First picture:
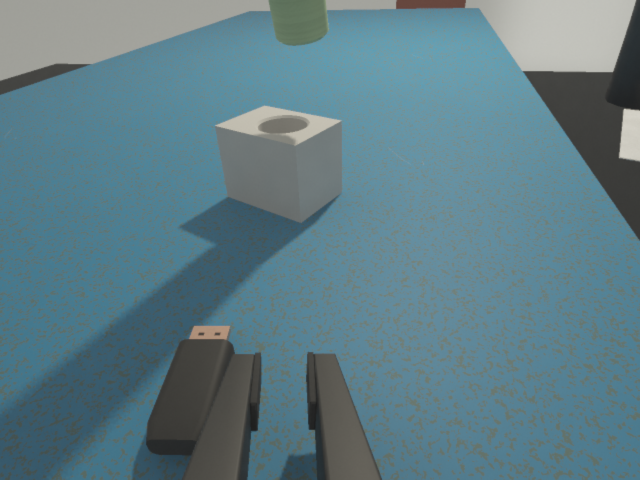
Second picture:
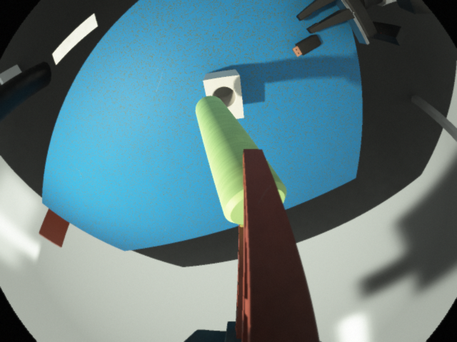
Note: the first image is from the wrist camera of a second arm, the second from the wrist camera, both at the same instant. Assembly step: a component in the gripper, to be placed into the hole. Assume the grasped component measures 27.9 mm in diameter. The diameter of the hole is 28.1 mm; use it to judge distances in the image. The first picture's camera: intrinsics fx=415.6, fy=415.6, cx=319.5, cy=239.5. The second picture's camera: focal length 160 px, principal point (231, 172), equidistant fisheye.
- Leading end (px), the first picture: (302, 36)
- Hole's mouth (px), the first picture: (282, 123)
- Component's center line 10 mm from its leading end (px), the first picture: (299, 15)
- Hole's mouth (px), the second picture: (224, 97)
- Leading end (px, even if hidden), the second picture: (209, 108)
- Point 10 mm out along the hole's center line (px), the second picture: (224, 100)
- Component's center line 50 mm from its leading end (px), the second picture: (221, 131)
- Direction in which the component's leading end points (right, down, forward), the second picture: [-0.27, -0.66, 0.70]
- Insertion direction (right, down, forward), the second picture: [-0.08, -0.72, 0.69]
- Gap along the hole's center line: 43 mm
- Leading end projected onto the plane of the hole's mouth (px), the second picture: (210, 95)
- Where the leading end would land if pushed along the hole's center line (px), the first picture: (307, 117)
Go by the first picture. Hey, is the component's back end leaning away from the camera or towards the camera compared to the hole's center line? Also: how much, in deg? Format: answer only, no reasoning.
Towards, 9.8°
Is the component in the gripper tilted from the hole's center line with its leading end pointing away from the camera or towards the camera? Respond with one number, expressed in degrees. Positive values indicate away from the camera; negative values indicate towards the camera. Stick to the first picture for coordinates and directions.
+9.8
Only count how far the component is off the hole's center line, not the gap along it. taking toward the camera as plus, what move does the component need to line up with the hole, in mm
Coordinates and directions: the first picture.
+8 mm
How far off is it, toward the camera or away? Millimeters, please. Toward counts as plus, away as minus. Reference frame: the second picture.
+4 mm
